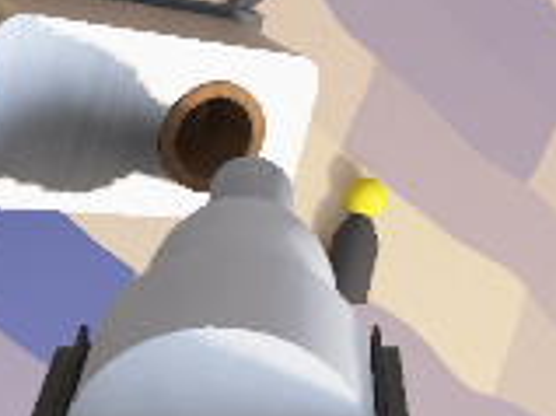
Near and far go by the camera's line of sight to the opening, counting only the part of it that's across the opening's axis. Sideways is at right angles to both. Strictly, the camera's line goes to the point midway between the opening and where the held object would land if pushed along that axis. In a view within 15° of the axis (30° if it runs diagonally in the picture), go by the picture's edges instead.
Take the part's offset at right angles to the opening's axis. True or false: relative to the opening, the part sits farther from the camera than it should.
True
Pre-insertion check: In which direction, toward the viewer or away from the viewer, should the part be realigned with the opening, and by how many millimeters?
Toward the viewer, 7 mm
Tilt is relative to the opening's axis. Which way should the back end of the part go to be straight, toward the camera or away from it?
Away from the camera, by 22°.
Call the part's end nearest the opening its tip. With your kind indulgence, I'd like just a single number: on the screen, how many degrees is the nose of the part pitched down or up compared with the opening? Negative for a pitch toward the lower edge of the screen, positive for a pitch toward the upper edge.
+21°
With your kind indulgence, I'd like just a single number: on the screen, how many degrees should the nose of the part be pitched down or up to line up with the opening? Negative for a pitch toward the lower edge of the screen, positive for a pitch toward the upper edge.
-21°
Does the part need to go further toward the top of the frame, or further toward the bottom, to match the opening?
Further toward the top
